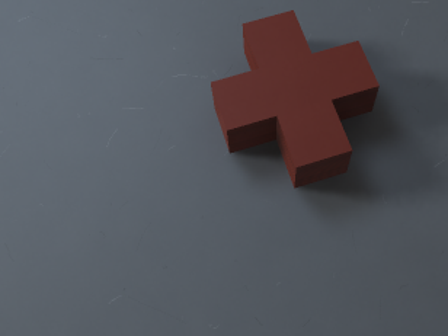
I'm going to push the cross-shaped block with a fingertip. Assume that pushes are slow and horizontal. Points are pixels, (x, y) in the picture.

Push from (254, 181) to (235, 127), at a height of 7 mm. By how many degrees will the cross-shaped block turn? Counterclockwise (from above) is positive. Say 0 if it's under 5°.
-22
